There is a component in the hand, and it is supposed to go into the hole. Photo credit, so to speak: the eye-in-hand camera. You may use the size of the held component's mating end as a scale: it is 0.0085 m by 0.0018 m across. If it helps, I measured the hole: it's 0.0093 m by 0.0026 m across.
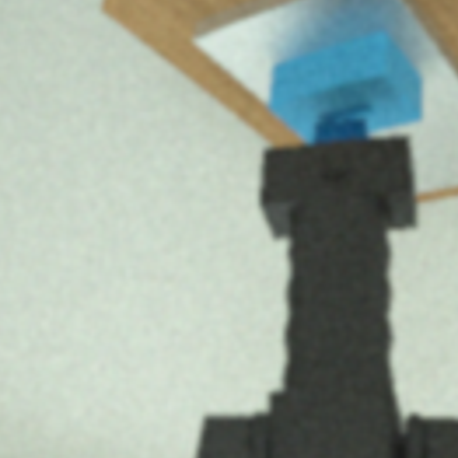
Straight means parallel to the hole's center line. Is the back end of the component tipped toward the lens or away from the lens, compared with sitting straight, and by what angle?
Toward the lens, 8°
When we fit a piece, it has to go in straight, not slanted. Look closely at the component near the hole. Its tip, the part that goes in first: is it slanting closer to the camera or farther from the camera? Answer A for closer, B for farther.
B
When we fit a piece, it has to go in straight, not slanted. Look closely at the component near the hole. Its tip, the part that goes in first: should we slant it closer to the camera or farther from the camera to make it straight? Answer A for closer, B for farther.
A
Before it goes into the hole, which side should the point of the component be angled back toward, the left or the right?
It should be angled back toward the right.
